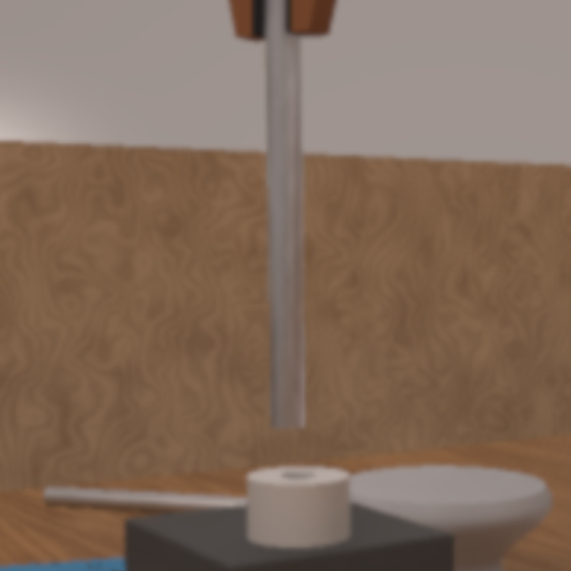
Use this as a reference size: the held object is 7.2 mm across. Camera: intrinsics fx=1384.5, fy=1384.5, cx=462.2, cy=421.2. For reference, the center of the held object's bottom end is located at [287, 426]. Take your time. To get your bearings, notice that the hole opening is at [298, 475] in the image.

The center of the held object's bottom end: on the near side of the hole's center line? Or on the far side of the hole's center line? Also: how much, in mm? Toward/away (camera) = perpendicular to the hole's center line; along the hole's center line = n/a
Hard to tell from this view: somewhere between 8 mm to the near side and 7 mm to the far side. I'd look again from closer, or from another side.

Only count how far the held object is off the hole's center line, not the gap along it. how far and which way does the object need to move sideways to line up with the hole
2 mm right

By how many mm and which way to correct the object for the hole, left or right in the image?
2 mm right

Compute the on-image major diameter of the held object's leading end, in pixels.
34

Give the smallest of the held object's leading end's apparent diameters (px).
6

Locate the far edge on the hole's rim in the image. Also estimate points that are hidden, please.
[298, 472]

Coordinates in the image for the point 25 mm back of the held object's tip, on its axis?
[286, 307]

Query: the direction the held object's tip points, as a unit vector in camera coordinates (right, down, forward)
[-0.01, 0.99, 0.17]

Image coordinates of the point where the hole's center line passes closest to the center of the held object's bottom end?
[298, 427]

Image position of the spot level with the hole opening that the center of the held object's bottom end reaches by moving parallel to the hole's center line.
[287, 473]
